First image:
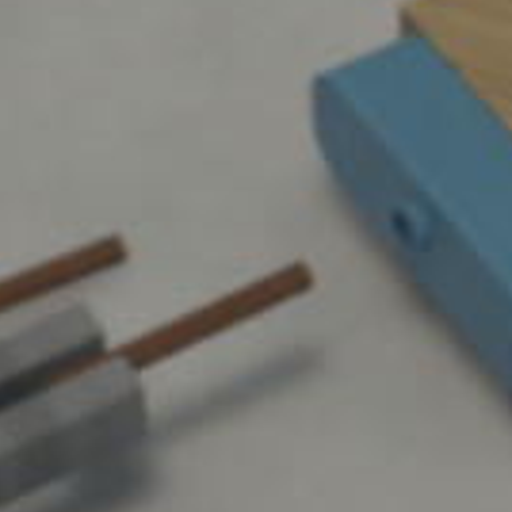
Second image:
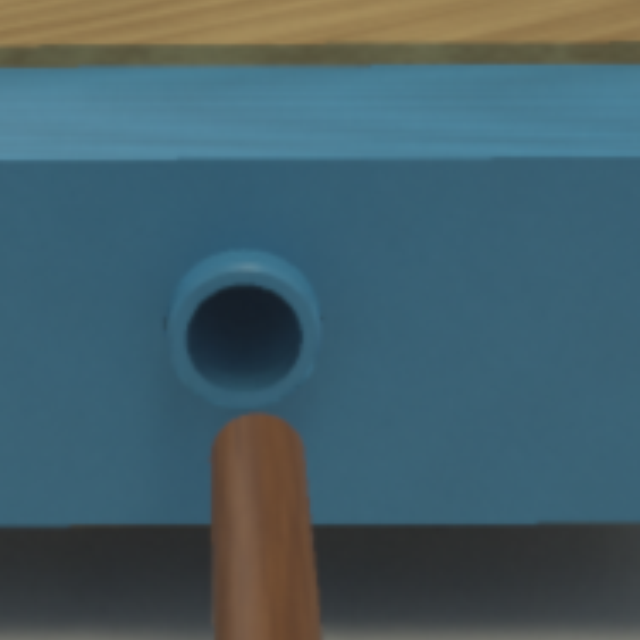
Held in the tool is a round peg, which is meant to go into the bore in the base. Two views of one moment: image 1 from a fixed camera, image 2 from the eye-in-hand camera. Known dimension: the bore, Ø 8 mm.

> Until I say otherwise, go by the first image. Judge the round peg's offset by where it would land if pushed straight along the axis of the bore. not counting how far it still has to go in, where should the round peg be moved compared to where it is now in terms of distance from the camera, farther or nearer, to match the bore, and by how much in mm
farther, 1 mm
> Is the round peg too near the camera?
Yes
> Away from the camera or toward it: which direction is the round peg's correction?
Away from the camera.
